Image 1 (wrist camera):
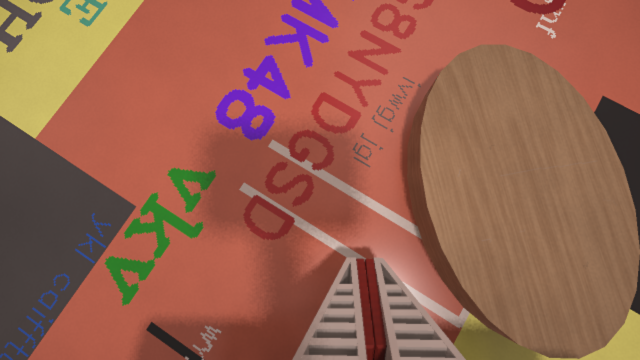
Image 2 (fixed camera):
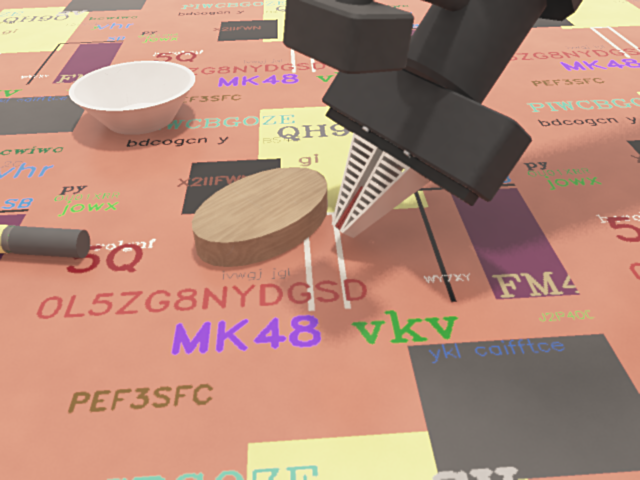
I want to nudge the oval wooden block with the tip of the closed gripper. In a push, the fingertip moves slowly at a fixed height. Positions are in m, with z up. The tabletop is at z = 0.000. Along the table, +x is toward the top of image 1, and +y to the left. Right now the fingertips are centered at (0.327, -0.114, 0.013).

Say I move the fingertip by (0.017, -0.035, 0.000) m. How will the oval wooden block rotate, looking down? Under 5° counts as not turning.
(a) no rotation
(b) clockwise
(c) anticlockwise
a

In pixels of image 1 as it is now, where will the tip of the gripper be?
(478, 211)

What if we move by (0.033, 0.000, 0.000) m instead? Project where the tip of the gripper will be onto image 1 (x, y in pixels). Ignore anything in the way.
(361, 160)

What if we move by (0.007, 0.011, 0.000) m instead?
(326, 244)

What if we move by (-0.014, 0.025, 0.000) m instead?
(279, 319)
